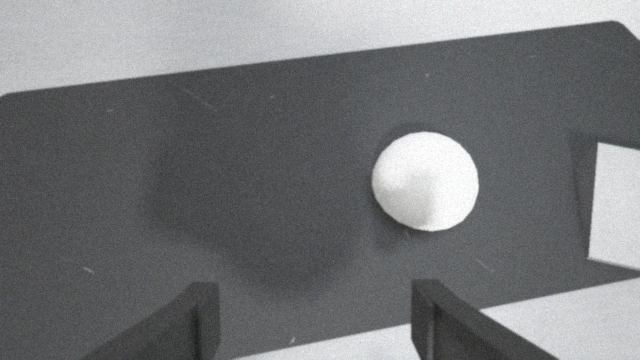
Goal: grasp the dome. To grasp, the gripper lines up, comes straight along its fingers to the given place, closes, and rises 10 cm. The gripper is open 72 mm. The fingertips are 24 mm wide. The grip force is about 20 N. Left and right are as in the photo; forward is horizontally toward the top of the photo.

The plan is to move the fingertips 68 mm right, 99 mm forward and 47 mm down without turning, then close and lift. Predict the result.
It's held firmly, and lifts cleanly.

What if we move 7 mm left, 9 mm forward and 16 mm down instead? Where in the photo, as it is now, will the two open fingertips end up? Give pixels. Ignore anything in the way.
[214, 300] and [384, 298]
